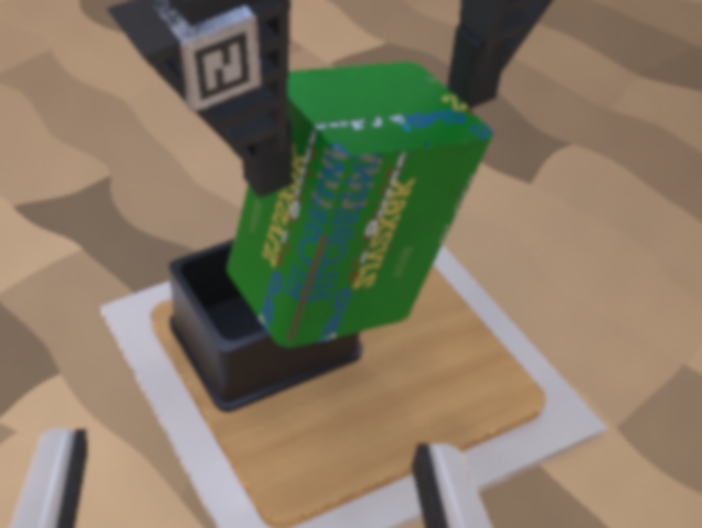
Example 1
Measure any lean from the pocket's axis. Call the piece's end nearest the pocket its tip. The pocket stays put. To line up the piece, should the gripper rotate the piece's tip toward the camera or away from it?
Rotate the tip 7° away from the camera.
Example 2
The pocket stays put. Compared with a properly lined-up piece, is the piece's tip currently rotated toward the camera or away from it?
The tip is rotated 7° toward the camera.
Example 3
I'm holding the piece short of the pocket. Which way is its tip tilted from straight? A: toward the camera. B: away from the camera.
A
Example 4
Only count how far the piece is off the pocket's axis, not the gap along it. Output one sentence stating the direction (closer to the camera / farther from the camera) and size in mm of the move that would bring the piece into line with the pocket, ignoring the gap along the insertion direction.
Move it 16.0 mm farther from the camera.
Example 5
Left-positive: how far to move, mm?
17.4 mm
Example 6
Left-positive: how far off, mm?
-17.4 mm
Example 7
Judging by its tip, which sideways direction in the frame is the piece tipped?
Left
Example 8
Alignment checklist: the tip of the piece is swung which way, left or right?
left
